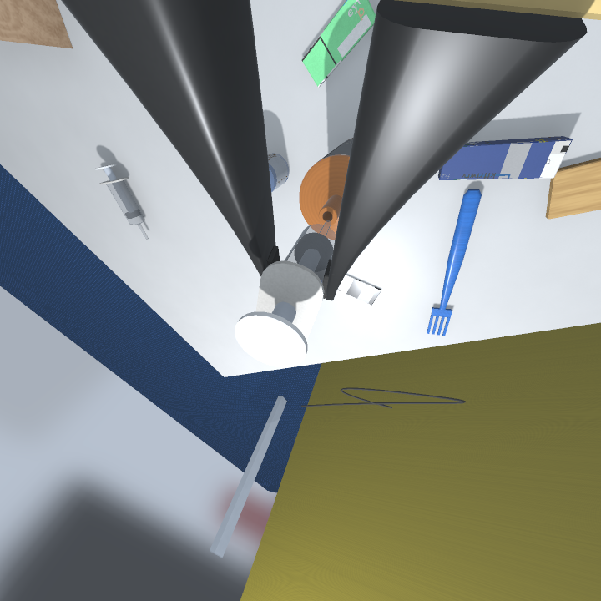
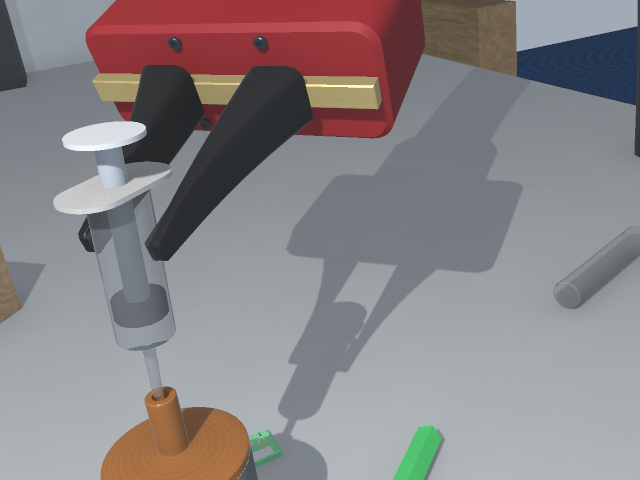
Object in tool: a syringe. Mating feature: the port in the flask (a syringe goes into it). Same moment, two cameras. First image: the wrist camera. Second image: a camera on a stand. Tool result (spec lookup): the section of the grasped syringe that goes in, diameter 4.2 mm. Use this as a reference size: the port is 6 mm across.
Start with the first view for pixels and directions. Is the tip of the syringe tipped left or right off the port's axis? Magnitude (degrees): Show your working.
Tip at (328, 223)
50 mm back along its center line: (304, 272)
If it were straight, that would be at (297, 270)
The difference has a component of 7.0 px right
At about 2.33 px/mm, that's 7.0 / 2.33 = 3.0 mm
Its back end leans asin(3.0 / 50) = 3° that way, so its tip points left
Answer: 3° left
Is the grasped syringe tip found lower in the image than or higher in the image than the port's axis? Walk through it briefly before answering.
Tip at (328, 223), port at (327, 216)
Gap along the axis ≈ 2.7 mm
Pushed straight in, it lands at (329, 221)
Its miss has a component of 4.4 px toward the bottom of the picture
Scale that way ≈ 1.74 px/mm
Offset = 4.4 / 1.74 = 2.5 mm
Answer: Lower
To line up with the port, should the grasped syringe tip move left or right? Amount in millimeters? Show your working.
Tip at (328, 223), port at (327, 216)
Gap along the axis ≈ 2.7 mm
Pushed straight in, it lands at (329, 221)
Its miss has a component of 2.1 px right
Scale that way ≈ 1.75 px/mm
Offset = 2.1 / 1.75 = 1.2 mm
Answer: 1.2 mm left
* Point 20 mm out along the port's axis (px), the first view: (317, 231)
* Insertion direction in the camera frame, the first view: [0.33, -0.61, 0.72]
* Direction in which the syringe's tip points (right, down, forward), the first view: [0.28, -0.63, 0.73]
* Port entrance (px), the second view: (160, 395)
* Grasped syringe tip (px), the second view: (158, 393)
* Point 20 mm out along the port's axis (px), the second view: (146, 344)
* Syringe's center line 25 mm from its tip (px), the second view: (144, 329)
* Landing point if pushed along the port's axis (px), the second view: (160, 400)
